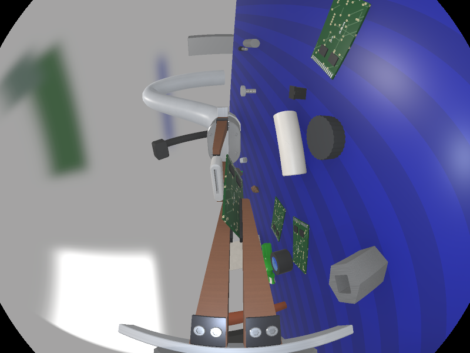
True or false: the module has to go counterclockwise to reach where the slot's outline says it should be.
False.

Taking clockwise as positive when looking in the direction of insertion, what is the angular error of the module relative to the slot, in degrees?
-24°

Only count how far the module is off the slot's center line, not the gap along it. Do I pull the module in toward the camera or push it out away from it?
Push it out away from the camera, 24.4 mm.

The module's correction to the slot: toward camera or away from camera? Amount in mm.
Away from camera, 24.4 mm.

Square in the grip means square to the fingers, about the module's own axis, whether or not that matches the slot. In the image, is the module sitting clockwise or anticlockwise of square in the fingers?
anticlockwise

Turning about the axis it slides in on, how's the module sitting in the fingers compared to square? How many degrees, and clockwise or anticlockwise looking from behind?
24 degrees anticlockwise

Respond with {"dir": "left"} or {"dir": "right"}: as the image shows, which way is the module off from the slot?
{"dir": "right"}
